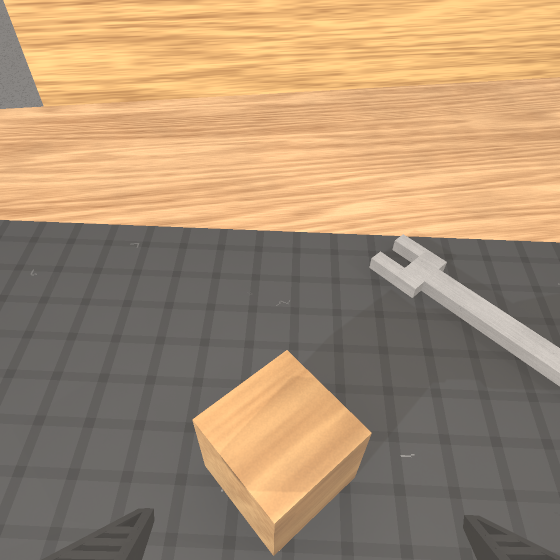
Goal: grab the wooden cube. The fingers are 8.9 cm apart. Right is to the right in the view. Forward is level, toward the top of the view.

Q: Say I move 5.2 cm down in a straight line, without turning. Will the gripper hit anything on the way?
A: No
